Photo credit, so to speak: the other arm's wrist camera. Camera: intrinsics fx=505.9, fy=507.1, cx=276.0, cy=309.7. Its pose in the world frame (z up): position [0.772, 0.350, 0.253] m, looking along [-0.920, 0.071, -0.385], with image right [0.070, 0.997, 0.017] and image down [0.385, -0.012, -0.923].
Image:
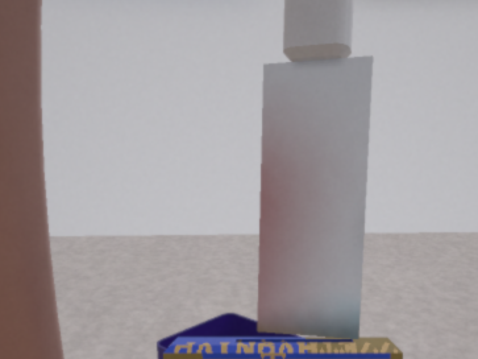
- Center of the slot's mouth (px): [294, 340]
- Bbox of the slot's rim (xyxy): [235, 338, 354, 342]
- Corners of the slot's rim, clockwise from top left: [236, 338], [351, 338], [354, 342], [235, 342]
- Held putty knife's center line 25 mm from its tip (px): [310, 240]
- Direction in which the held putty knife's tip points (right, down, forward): [-0.03, 0.99, 0.12]
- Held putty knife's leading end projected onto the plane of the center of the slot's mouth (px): [306, 338]
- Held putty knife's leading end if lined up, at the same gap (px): [294, 337]
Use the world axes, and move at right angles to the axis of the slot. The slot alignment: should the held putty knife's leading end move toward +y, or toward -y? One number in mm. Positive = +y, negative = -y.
-3.6
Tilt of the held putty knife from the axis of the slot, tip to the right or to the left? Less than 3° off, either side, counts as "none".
none
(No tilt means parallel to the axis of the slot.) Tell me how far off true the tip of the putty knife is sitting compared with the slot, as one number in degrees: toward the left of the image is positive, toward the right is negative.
2°
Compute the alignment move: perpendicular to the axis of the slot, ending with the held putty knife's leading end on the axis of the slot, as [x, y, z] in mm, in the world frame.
[2.1, -3.6, 0.5]
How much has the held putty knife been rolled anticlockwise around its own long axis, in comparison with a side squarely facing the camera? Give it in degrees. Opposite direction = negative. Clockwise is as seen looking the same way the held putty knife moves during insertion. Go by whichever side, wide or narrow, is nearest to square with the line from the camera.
-13
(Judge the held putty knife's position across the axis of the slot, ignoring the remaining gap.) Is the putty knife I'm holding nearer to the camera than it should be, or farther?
It's farther than it should be.
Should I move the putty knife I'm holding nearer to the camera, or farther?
I should move it nearer.
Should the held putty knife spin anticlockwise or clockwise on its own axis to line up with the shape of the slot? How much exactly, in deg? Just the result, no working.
17° anticlockwise
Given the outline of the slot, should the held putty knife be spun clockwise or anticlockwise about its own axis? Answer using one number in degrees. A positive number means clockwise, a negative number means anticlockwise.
-17
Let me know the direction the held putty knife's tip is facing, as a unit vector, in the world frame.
[0.27, -0.03, -0.96]
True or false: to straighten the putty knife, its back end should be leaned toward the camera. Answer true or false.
true
